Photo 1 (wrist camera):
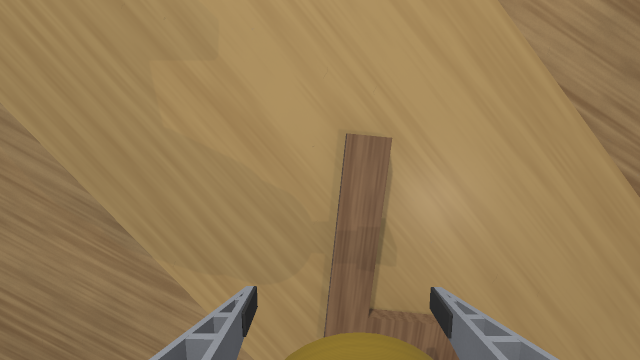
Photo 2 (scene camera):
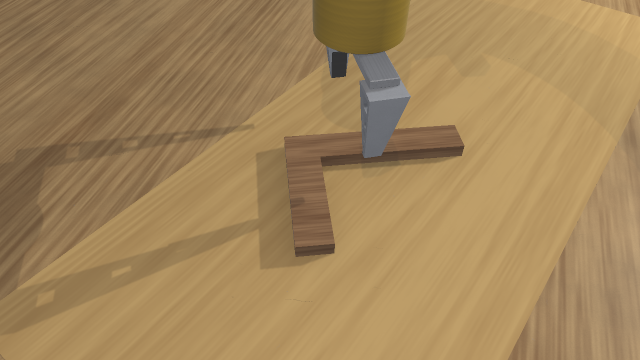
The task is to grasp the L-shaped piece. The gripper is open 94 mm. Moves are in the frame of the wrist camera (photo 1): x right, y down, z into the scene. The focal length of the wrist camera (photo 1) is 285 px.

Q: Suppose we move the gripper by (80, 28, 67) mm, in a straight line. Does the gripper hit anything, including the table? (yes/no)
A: yes

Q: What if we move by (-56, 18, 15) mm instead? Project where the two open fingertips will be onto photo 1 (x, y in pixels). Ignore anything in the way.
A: (170, 315) and (325, 317)

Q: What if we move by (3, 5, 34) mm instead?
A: (272, 283) and (414, 284)

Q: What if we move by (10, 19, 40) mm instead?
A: (284, 300) and (422, 301)
